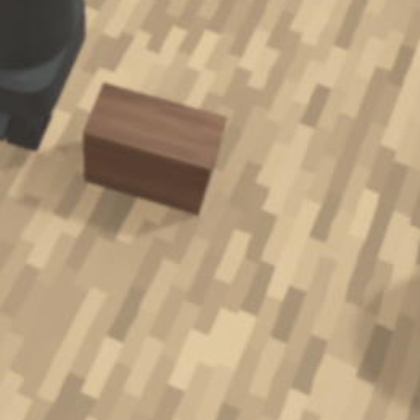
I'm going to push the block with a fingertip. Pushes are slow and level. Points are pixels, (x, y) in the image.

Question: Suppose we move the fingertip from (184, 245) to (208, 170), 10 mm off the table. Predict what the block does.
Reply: It slides, and turns counterclockwise by about 55° (seen from above).
